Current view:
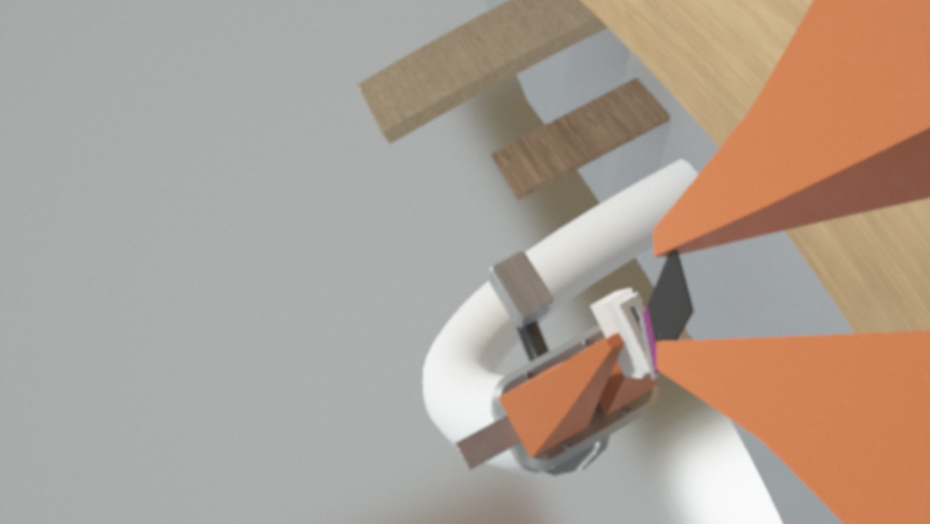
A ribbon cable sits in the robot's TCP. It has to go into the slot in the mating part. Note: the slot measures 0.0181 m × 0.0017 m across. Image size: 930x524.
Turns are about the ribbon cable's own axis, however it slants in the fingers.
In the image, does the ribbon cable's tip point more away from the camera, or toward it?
Away
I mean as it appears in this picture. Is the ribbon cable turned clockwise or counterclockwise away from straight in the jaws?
Counterclockwise
